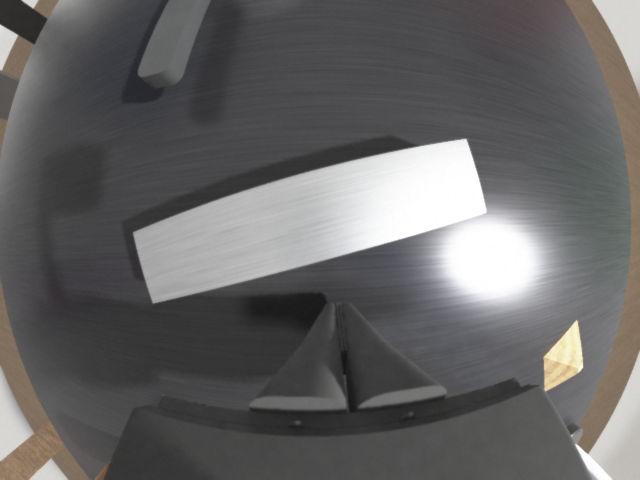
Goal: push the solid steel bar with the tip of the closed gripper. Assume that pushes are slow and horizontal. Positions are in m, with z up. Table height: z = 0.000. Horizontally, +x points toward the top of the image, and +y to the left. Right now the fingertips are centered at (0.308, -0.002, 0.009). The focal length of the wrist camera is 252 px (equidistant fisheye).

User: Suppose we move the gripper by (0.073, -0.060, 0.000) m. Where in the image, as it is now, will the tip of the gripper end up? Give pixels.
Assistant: (448, 175)

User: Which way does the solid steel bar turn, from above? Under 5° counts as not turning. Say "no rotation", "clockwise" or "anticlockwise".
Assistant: anticlockwise
